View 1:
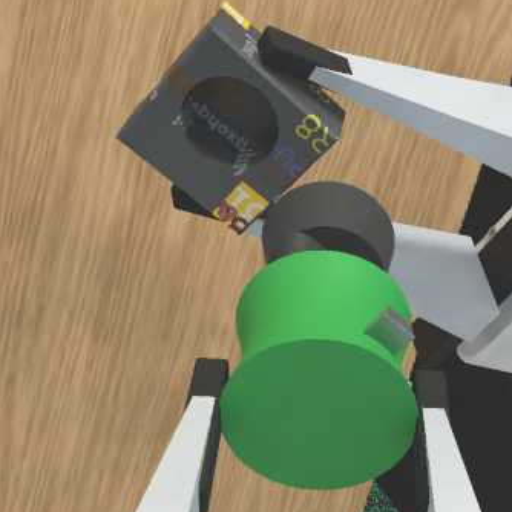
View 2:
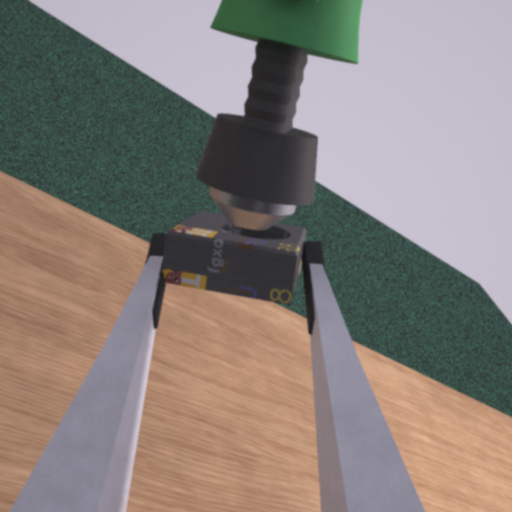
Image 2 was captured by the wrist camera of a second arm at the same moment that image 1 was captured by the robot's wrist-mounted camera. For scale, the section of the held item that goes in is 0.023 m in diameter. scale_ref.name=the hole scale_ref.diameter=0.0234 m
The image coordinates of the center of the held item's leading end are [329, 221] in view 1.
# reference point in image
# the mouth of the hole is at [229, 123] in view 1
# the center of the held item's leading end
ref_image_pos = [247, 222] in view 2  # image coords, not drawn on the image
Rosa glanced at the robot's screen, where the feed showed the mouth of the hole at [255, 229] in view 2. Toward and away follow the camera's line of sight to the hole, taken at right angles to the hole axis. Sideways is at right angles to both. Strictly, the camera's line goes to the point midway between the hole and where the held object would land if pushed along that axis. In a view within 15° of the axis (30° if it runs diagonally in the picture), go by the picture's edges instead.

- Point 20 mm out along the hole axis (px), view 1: [212, 162]
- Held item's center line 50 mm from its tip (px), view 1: [323, 340]
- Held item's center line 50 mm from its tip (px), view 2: [289, 24]
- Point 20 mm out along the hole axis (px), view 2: [264, 168]
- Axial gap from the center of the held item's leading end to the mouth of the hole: 8.6 mm
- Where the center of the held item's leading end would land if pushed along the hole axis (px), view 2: [243, 253]
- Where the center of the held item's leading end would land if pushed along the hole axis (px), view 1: [333, 203]
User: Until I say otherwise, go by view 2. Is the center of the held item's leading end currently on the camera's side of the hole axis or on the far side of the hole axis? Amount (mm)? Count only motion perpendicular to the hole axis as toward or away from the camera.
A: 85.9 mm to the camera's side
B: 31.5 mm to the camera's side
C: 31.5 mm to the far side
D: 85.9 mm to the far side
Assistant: B
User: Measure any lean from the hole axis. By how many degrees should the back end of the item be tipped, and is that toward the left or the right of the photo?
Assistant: 4°, toward the left.
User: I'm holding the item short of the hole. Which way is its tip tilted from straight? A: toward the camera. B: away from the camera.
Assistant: B
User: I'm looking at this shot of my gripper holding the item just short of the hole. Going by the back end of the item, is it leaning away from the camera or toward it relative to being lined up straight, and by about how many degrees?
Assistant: Toward the camera, 3°
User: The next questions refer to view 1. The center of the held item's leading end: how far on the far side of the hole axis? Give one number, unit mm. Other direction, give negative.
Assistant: 11.2
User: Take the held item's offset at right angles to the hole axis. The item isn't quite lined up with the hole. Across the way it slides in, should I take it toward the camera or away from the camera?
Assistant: toward
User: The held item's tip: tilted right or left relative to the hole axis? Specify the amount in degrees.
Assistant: Left, 4°
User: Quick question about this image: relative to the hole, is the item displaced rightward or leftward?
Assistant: It's displaced rightward.
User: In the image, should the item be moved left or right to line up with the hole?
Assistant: Left
